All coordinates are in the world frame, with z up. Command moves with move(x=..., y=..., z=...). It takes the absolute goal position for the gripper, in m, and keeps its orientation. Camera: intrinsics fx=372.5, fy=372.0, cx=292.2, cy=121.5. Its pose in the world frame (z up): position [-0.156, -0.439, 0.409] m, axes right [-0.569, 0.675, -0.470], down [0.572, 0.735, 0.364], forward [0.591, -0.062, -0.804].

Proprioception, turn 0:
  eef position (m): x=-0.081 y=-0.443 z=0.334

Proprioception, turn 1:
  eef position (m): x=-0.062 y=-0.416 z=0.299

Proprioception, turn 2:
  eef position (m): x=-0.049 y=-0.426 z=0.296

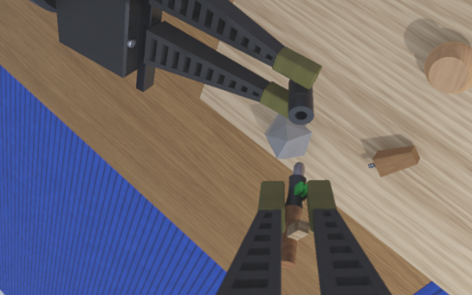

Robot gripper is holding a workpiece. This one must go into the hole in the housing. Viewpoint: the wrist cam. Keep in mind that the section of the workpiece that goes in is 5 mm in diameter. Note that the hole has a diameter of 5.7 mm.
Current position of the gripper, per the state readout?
x=-0.049 y=-0.426 z=0.296
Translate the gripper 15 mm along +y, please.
move(x=-0.049, y=-0.411, z=0.296)
